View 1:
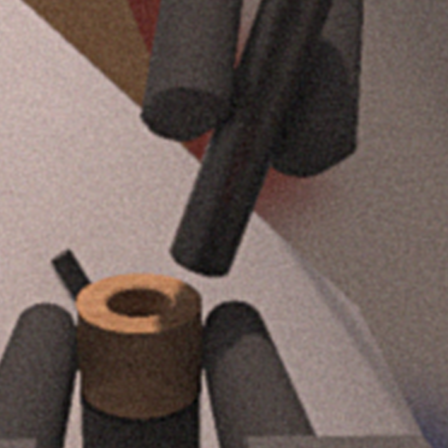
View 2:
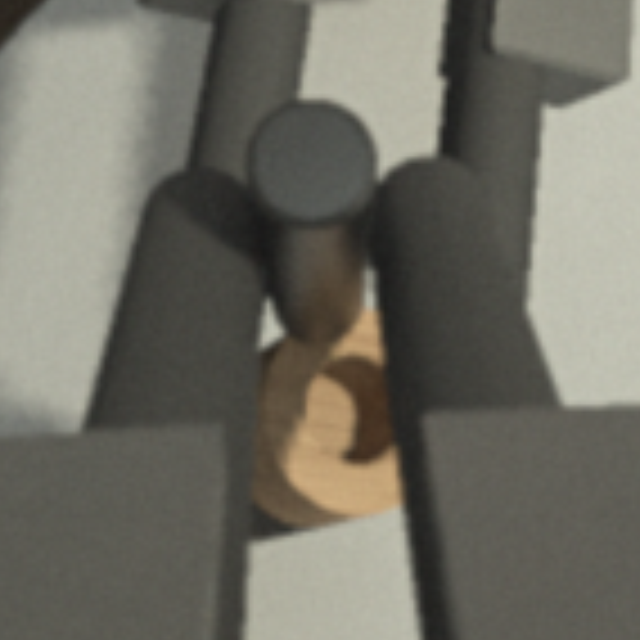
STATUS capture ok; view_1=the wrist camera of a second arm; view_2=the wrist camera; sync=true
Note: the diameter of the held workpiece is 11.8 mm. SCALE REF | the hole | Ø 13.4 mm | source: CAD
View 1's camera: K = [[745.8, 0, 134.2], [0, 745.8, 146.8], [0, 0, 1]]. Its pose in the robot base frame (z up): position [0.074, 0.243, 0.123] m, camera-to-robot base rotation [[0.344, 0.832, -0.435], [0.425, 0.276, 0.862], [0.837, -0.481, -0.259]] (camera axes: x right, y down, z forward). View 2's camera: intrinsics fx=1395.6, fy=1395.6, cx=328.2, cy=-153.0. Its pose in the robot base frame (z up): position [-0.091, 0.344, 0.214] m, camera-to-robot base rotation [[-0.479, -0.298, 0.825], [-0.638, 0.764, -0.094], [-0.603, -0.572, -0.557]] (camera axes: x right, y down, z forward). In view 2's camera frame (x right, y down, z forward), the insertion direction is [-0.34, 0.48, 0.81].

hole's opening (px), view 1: (139, 300)
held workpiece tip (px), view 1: (197, 265)
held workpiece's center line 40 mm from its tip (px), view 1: (275, 58)
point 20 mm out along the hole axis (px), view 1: (138, 206)
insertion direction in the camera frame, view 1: [0.01, 0.96, 0.27]
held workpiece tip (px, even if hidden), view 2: (317, 298)
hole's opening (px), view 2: (357, 407)
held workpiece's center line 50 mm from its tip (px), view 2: (312, 188)
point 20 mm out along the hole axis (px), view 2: (417, 382)
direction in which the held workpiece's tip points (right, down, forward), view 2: [0.00, 0.49, 0.87]
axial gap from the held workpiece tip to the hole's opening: 12 mm
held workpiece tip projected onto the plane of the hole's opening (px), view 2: (287, 317)
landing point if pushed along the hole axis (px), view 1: (197, 323)
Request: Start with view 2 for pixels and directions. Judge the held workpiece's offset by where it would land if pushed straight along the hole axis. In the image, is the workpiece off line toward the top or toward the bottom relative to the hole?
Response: Toward the top
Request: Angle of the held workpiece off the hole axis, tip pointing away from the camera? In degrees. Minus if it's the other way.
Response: +18
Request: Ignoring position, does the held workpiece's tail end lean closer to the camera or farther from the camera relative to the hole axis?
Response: closer
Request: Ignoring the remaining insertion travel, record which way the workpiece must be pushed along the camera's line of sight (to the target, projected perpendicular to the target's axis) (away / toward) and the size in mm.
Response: Away, 3 mm
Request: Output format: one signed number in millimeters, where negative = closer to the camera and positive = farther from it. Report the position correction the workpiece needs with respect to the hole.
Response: 3
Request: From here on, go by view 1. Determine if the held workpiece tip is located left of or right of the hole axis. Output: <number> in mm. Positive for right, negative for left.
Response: +11
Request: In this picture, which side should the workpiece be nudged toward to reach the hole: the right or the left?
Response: It should be nudged toward the left.
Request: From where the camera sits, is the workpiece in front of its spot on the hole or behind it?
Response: in front
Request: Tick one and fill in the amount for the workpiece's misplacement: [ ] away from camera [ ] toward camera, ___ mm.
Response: Toward camera, 9 mm
